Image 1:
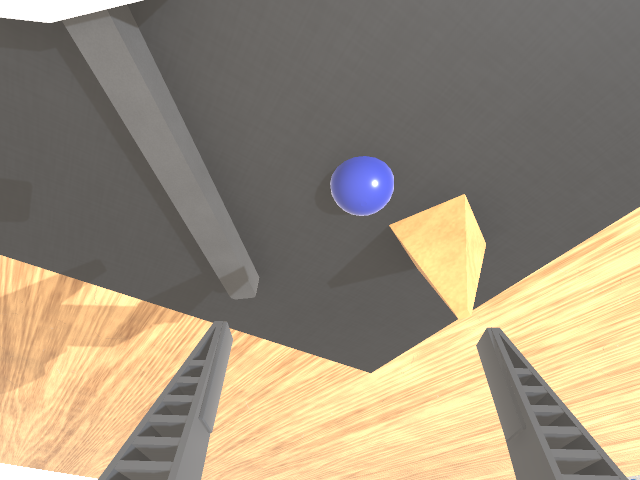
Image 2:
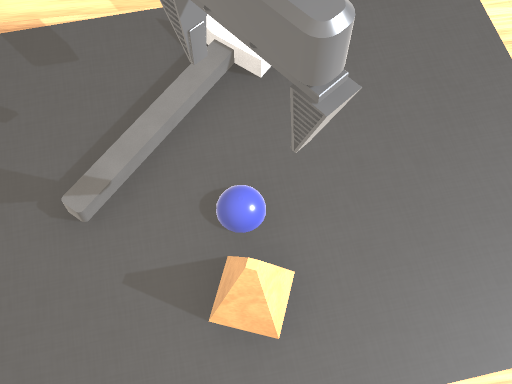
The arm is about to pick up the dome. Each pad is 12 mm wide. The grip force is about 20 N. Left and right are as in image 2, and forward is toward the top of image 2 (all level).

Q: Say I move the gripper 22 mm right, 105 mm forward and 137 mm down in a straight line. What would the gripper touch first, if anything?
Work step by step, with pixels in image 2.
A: Path of the gripper's tip: (247, 100) to (274, 96)
Height above the table: 113 mm to -23 mm
After 133 mm, a finger hits the hammer at (222, 60).
Answer: The hammer
